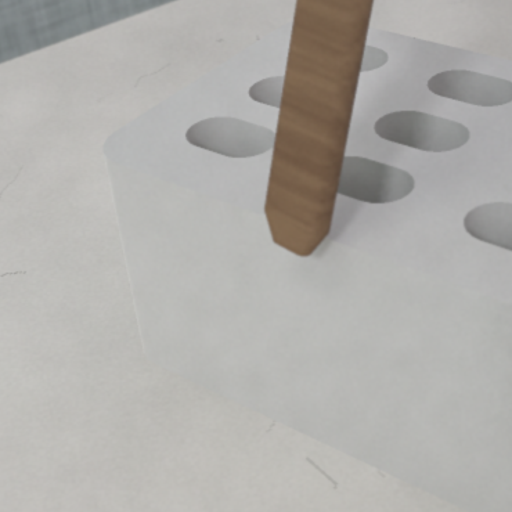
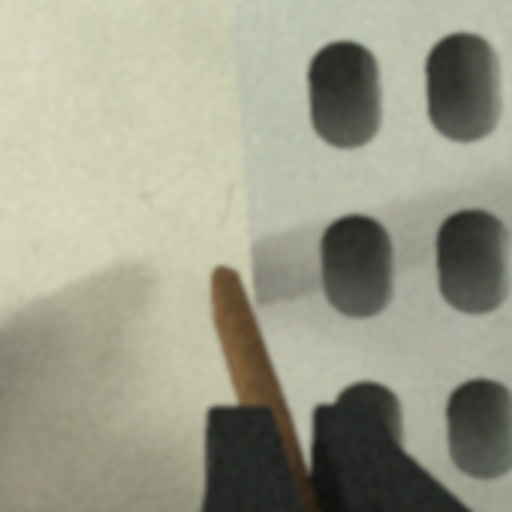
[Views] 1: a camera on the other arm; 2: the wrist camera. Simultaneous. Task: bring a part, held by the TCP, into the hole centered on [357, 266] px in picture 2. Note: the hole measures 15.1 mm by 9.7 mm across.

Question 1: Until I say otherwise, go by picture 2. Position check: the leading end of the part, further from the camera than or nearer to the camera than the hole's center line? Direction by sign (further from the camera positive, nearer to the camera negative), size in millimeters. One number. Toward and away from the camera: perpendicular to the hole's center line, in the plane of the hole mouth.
1.8
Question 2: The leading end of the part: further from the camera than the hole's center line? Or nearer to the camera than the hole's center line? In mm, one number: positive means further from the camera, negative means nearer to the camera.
1.8
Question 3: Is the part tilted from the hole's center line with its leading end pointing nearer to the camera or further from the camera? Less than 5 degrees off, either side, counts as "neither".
nearer
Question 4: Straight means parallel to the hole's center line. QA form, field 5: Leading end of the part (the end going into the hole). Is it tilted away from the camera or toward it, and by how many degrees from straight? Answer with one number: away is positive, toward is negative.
-8°
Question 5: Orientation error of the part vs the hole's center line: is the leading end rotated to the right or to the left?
left
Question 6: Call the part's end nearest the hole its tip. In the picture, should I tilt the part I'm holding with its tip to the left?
No
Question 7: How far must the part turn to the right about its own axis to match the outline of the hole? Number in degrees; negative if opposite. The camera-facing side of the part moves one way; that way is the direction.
-1
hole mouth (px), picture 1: [363, 179]
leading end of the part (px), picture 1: [292, 246]
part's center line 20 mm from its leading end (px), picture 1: [316, 106]
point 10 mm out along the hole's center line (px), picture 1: [360, 116]
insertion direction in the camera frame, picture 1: [0.07, 0.82, 0.56]
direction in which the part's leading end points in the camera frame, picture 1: [-0.16, 0.85, 0.50]
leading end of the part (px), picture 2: [221, 283]
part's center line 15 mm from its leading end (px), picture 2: [241, 343]
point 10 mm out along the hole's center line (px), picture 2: [363, 295]
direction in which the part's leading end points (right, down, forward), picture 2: [-0.06, -0.27, 0.96]
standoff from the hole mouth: 0.6 mm
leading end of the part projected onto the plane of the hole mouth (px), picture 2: [221, 282]
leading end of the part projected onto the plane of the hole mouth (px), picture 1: [292, 250]
